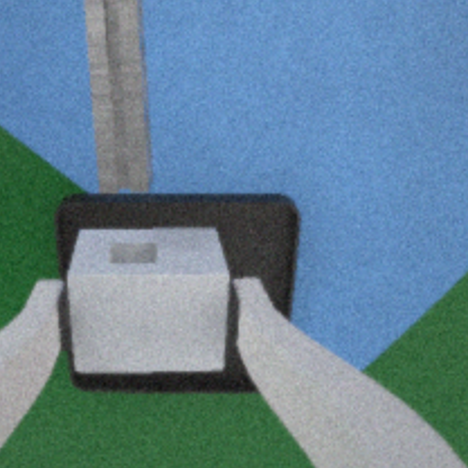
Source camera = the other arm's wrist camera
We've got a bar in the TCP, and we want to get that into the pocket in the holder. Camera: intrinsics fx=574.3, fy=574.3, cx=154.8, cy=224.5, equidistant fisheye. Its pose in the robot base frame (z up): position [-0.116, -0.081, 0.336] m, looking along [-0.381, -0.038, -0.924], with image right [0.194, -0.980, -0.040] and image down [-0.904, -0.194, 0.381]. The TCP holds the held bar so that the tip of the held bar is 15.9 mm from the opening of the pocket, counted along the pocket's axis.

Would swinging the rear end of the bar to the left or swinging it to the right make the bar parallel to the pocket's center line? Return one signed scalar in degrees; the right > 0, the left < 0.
3
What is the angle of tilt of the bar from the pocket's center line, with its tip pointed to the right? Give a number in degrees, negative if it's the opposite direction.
3
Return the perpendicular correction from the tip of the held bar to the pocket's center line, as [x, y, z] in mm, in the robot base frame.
[0.1, -0.8, -1.6]
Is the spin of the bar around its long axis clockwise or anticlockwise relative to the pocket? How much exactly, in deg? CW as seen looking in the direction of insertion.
6° clockwise
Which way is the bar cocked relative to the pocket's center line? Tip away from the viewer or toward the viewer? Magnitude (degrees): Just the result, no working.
3° toward
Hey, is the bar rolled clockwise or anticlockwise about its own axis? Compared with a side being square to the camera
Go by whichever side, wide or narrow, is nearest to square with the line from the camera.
Clockwise
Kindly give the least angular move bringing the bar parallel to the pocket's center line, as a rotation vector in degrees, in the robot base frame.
[0, -2, -3]
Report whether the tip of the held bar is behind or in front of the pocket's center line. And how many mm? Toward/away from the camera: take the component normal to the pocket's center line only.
1 mm in front
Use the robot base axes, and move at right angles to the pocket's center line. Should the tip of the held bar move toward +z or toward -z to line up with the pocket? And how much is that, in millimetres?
2 mm -z
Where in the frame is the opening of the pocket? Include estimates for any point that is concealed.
(133, 252)
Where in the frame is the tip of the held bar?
(127, 186)
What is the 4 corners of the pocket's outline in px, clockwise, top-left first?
(110, 243), (156, 242), (157, 262), (108, 263)
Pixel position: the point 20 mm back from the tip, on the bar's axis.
(120, 90)
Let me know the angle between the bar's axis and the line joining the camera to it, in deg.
75
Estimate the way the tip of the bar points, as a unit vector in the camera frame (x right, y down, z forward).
[0.06, 0.94, 0.33]
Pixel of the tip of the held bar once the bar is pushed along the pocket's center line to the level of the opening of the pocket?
(129, 255)
